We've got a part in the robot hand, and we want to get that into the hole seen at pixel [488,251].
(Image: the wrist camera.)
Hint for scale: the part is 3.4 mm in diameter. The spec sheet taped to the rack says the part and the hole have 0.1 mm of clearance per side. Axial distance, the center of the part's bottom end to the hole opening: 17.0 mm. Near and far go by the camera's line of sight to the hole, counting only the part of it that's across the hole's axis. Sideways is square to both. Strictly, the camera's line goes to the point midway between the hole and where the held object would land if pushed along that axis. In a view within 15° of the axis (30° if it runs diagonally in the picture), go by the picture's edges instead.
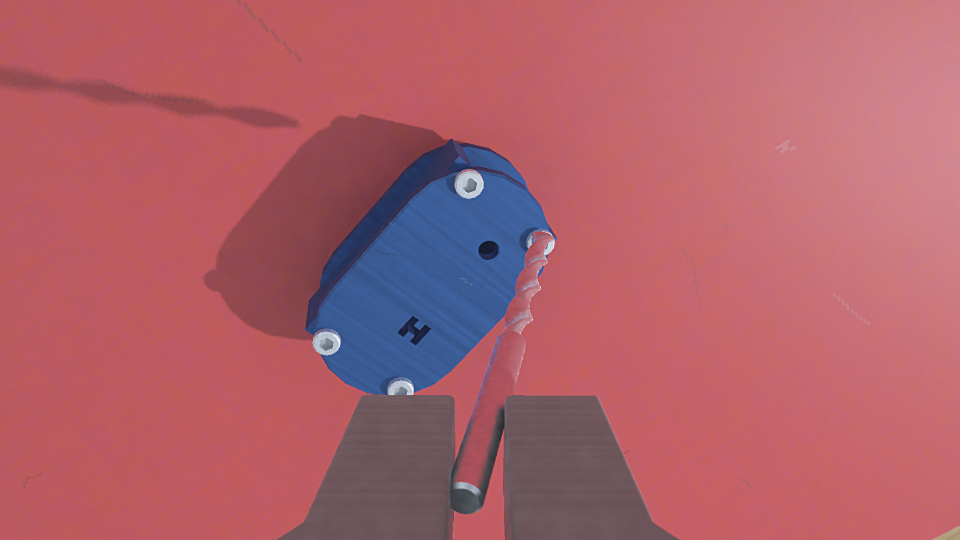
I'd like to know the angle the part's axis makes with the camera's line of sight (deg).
23

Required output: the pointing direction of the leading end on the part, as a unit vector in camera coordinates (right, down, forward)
[0.18, -0.41, 0.89]

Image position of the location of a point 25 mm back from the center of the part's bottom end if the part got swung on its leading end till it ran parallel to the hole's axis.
(588, 314)

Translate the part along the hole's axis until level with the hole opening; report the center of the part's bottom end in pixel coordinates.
(521, 198)

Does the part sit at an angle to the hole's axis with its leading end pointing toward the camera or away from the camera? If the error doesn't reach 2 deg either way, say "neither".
Away

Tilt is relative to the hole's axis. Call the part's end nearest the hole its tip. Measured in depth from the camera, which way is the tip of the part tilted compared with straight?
Away from the camera

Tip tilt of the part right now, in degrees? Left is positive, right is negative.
-17°

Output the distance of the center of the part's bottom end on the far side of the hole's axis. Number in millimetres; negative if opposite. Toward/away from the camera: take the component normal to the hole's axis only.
-6.3

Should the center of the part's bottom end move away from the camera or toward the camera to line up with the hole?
Away
